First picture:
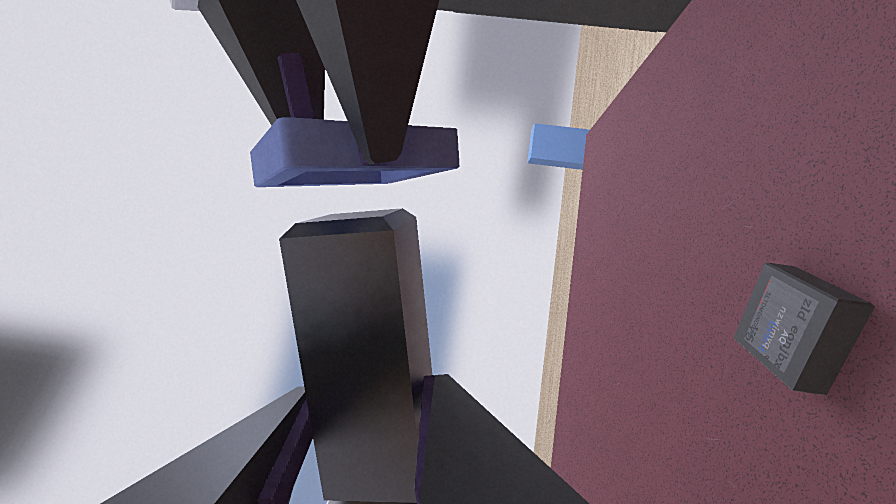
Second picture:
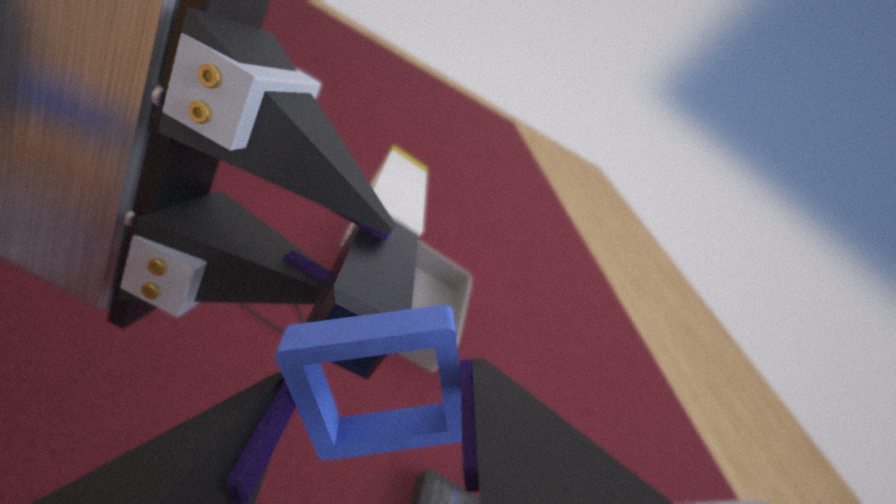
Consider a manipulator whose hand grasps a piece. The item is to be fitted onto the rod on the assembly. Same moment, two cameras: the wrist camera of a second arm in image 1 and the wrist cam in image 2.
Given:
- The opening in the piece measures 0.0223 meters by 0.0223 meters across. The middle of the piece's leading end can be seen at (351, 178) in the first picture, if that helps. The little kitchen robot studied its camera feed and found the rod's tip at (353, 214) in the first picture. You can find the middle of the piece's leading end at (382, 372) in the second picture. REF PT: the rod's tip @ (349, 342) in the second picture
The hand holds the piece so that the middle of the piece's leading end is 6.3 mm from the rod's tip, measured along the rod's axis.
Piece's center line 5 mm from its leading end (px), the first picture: (349, 151)
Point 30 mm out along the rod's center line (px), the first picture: (328, 23)
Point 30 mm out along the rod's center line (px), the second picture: (307, 483)
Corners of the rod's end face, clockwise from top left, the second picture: (335, 303), (396, 335), (362, 377), (304, 349)
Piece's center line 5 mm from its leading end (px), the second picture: (381, 393)
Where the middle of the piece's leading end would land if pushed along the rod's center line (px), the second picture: (386, 351)
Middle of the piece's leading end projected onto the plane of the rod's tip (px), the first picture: (356, 211)

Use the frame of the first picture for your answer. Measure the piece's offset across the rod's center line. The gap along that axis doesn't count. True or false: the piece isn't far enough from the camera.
False

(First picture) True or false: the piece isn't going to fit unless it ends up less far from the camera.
True

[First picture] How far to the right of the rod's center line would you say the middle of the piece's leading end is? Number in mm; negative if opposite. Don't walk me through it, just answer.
1

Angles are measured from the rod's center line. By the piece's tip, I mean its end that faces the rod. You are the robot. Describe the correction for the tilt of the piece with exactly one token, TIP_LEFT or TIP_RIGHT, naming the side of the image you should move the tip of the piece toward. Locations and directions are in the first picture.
TIP_RIGHT

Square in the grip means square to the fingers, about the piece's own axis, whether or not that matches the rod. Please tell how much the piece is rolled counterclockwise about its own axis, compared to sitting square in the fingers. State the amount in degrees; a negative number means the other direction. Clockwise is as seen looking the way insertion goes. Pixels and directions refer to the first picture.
-0.3

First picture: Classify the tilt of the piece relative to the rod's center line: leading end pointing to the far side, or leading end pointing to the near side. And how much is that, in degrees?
Near side, 4.3 degrees

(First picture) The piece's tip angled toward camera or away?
toward

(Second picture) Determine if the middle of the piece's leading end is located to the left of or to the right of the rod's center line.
Right

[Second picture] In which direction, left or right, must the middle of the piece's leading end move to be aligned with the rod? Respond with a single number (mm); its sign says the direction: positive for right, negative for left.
-8
